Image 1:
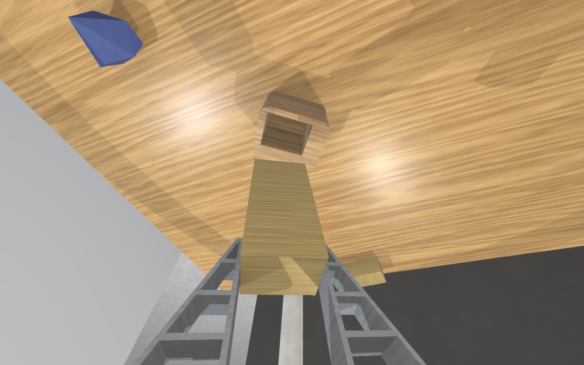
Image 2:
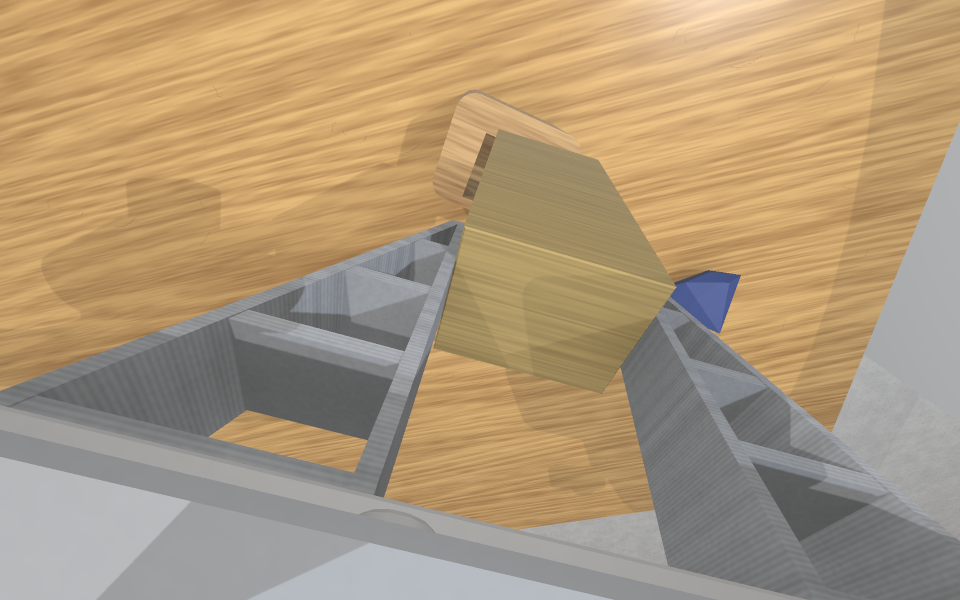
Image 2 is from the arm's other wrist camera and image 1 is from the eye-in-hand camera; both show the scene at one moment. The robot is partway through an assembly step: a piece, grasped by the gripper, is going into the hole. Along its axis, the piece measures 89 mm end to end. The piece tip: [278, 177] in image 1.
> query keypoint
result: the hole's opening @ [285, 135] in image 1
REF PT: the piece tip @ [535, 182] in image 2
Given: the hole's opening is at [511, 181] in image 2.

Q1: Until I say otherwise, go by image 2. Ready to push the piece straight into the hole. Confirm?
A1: No. Swing the piece's tail end 7.3 degrees to the right and 3.3 degrees toward the top of the picture, pivoting on its tip. Twist it 7.1 degrees clockwise, as seen from its tail end. Move the piece 4.1 mm to the left and 11.9 mm toward the bottom of the picture. Then guide it straight in.
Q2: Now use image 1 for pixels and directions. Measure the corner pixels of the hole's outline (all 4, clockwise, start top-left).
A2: [267, 112], [312, 124], [302, 155], [260, 144]
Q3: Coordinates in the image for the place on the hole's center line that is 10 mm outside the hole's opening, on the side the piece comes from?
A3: [284, 139]
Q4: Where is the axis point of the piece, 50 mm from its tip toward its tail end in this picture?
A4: [279, 220]
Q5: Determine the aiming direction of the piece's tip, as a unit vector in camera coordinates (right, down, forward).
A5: [-0.07, -0.55, 0.84]
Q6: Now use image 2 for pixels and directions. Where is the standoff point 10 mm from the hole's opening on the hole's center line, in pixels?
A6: [513, 186]
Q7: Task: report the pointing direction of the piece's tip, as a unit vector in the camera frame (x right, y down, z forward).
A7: [0.11, -0.57, 0.82]
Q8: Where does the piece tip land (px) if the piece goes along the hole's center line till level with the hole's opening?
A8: [520, 157]
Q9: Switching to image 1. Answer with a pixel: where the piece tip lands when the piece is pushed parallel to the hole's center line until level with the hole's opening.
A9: [283, 146]
